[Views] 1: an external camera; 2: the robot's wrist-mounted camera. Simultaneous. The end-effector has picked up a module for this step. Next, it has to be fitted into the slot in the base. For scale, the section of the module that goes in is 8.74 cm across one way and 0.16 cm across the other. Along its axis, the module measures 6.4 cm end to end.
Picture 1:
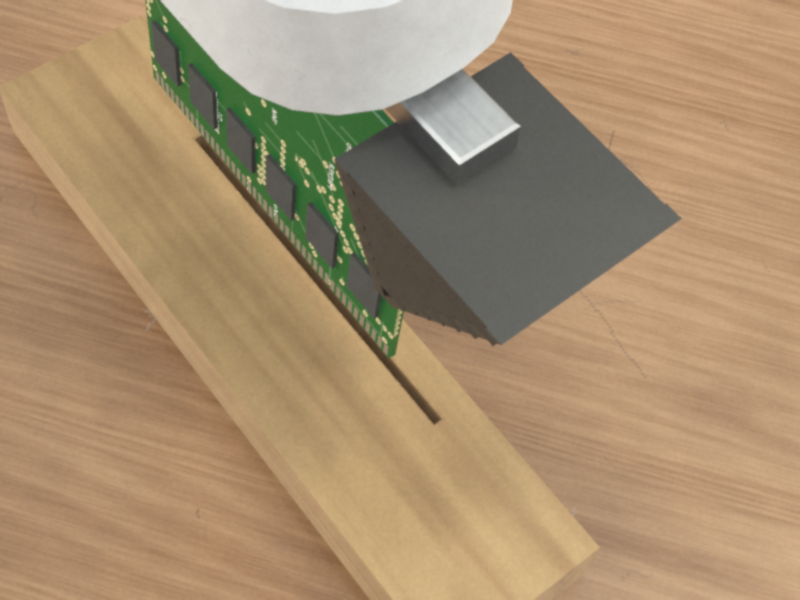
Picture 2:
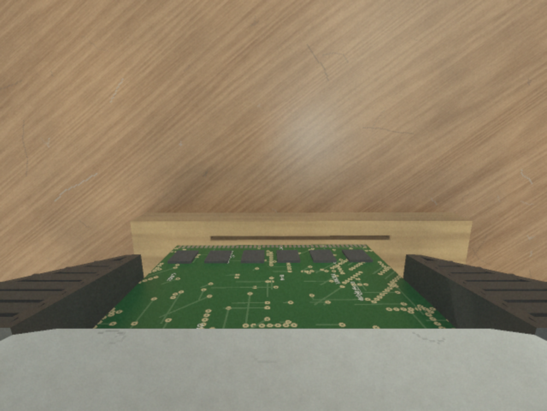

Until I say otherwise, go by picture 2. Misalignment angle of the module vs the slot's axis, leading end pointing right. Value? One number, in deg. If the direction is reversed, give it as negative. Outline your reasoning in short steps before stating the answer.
Leading end at x=272, y=246
50 mm back along its center line: x=273, y=304
If it were straight, that would be at x=272, y=310
The difference has a component of 2.6 px right
At about 3.5 px/mm, that's 2.6 / 3.5 = 0.7 mm
Its rear end leans asin(0.7 / 50) = 1° that way, so its leading end points left
Answer: -1
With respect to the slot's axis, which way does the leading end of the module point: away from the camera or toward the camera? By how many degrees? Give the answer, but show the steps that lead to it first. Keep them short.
Leading end at x=272, y=246
50 mm back along its center line: x=273, y=304
If it were straight, that would be at x=272, y=310
The difference has a component of 6.4 px toward the camera
At about 3.14 px/mm, that's 6.4 / 3.14 = 2.0 mm
Its rear end leans asin(2.0 / 50) = 2° that way, so its leading end points away from the camera
Answer: 2 deg away
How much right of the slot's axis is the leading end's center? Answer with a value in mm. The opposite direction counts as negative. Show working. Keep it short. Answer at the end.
Leading end at x=272, y=246, slot at x=300, y=238
Gap along the axis ≈ 7.7 mm
Pushed straight in, it lands at x=271, y=240
Its miss has a component of 28.5 px left
Scale that way ≈ 2.04 px/mm
Offset = 28.5 / 2.04 = 14.0 mm
Answer: -14.0
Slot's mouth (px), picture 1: x=311, y=269
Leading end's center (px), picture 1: x=267, y=208
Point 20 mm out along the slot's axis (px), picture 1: x=310, y=218
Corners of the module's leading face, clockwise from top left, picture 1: x=158, y=84, x=164, y=81, x=389, y=347, x=382, y=351
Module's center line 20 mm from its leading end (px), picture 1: x=268, y=151
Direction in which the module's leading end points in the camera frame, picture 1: [-0.10, 0.51, 0.85]
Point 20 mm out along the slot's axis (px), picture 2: x=305, y=254
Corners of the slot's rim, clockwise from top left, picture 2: x=213, y=236, x=386, y=235, x=386, y=239, x=214, y=240
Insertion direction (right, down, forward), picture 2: [-0.01, -0.22, 0.97]
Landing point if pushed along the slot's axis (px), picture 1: x=268, y=228
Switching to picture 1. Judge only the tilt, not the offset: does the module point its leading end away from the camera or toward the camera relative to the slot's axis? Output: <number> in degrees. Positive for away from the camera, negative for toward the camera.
-1
